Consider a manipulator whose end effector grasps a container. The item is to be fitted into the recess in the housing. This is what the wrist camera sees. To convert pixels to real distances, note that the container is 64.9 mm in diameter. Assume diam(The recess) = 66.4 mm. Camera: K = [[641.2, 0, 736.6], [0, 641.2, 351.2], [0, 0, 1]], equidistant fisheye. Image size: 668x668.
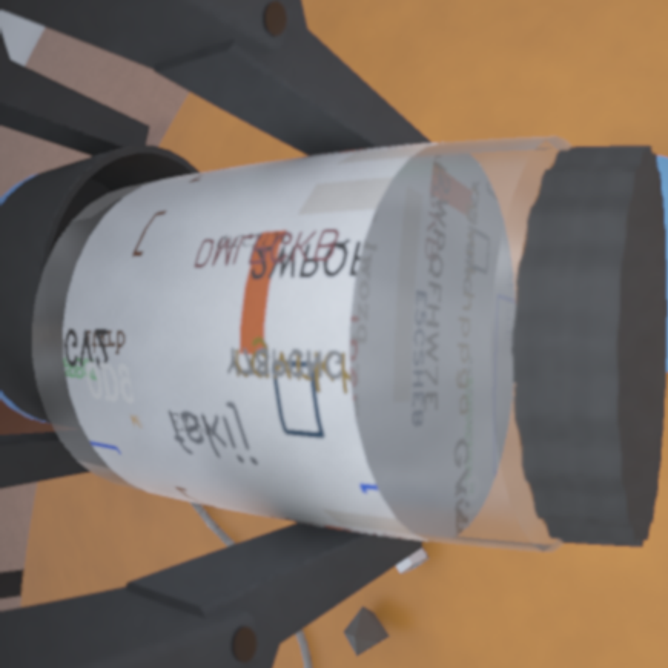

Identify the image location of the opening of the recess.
[150, 291]
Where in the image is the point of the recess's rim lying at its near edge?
[45, 289]
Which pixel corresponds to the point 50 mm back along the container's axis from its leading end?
[299, 339]
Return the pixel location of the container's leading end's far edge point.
[226, 332]
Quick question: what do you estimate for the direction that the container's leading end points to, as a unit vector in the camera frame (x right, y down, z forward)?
[-1.00, -0.02, -0.02]
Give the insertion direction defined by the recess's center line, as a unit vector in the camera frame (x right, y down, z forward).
[-1.00, -0.02, -0.02]
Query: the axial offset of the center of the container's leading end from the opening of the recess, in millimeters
10.3 mm
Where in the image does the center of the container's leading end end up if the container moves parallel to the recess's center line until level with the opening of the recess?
[118, 336]
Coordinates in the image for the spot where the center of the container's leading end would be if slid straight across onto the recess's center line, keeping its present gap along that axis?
[175, 289]
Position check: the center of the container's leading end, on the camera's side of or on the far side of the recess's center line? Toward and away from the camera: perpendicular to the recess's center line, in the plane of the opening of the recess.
Camera's side
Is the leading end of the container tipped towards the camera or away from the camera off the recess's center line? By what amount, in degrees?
0 degrees
